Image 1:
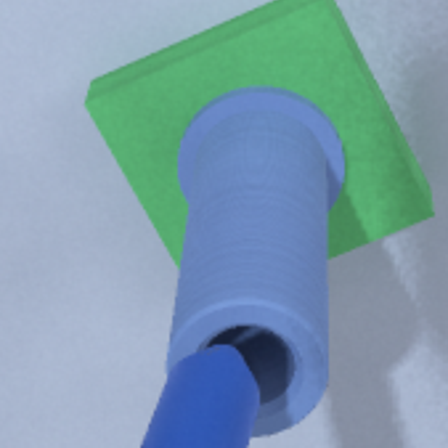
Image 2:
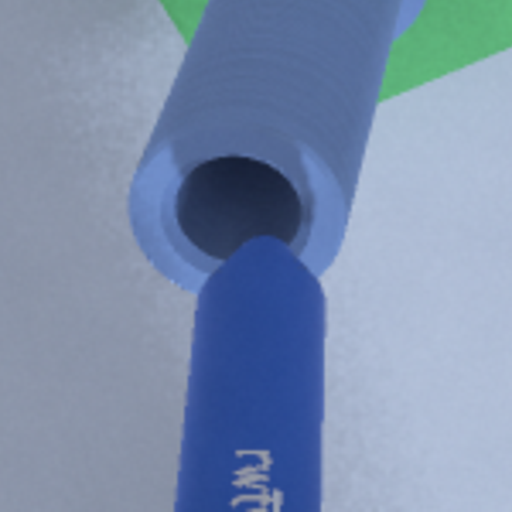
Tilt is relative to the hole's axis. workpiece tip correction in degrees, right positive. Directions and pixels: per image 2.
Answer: 8.5
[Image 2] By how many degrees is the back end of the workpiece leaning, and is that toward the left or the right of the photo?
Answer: 8.5°, toward the right.
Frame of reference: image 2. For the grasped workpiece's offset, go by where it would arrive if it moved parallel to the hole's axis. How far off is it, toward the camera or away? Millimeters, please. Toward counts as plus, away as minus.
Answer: -1.4 mm
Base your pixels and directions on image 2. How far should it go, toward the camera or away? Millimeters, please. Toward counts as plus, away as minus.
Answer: +1.4 mm
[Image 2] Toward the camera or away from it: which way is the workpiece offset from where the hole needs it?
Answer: Away
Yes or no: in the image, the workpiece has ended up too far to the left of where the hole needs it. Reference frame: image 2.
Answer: No
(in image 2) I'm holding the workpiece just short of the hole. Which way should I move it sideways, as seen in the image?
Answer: Left.
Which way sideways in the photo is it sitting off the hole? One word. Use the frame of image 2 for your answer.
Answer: right
